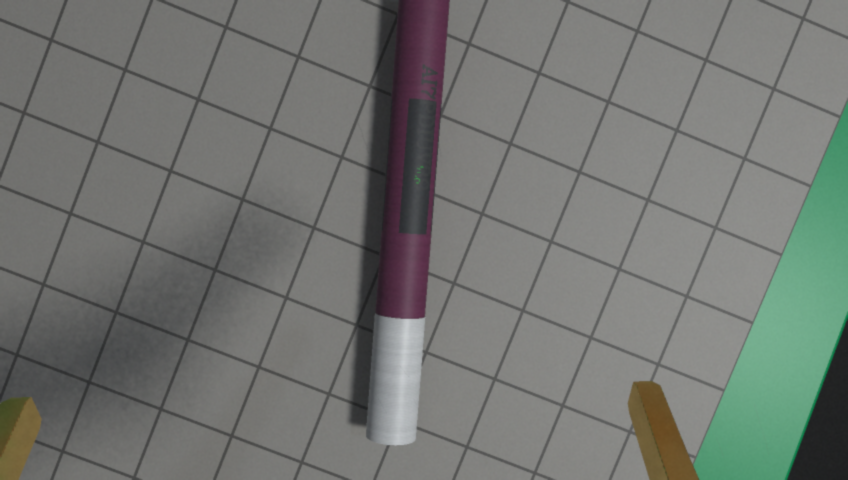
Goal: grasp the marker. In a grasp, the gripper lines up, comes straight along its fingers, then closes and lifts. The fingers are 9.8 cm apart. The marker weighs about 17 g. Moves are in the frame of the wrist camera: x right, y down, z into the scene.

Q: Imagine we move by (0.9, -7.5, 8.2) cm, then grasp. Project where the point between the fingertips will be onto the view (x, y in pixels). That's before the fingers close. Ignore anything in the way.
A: (402, 62)

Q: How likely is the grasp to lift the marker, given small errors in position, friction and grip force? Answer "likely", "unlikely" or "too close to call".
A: unlikely
